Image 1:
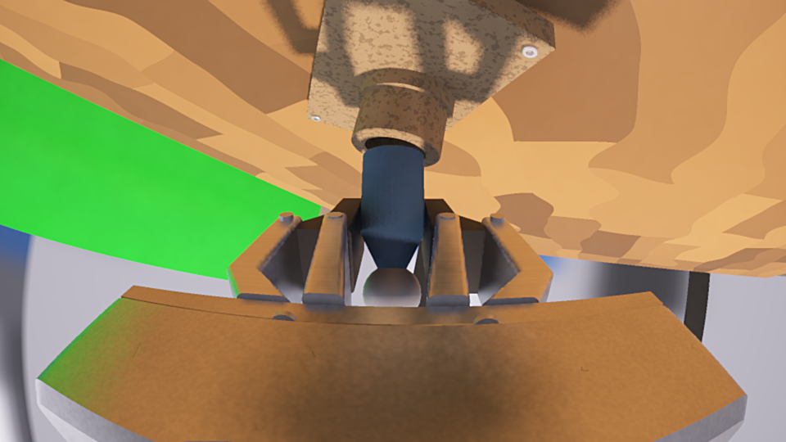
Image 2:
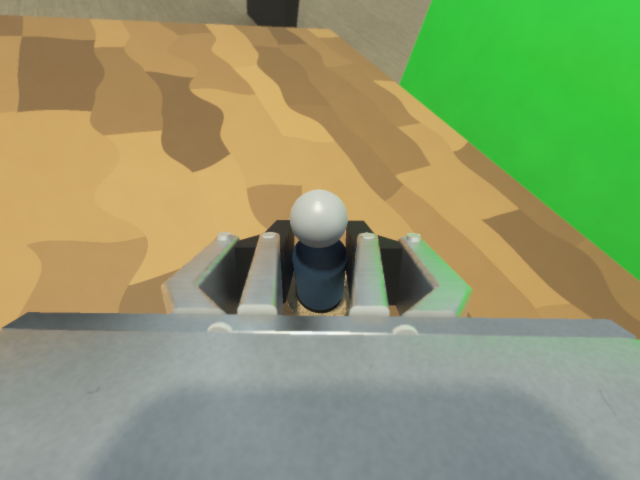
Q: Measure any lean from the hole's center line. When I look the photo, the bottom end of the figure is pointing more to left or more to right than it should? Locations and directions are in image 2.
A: right
